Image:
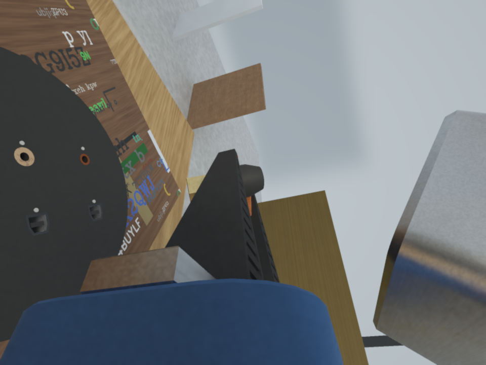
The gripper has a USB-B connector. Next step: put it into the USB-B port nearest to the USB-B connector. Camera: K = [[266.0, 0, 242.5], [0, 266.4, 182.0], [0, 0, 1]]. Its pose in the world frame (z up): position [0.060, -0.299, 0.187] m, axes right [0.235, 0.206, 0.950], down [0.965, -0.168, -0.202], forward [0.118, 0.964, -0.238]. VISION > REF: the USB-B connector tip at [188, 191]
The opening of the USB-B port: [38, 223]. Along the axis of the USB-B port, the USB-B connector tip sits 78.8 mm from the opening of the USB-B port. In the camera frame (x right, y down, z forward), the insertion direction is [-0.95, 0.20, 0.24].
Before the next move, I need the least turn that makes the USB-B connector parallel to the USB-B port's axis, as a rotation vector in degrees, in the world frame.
[25, -4, 0]

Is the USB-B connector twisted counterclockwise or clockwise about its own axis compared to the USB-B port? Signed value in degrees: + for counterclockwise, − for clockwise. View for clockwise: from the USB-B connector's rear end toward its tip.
-41

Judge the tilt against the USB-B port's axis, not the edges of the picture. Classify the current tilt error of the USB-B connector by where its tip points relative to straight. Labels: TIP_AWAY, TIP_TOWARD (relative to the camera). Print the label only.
TIP_TOWARD

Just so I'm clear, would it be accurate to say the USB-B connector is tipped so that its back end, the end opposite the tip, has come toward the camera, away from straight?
No

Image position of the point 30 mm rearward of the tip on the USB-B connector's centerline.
[260, 178]

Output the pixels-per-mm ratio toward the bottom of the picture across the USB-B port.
2.1

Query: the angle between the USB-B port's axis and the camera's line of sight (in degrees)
38°

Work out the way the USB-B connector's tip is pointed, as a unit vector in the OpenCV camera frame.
[-0.96, 0.18, -0.19]

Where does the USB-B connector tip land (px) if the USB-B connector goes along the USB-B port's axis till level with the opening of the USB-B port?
[37, 223]

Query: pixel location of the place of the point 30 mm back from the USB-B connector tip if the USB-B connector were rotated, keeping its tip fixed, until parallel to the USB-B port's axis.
[261, 175]

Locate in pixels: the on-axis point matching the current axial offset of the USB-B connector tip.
[189, 191]
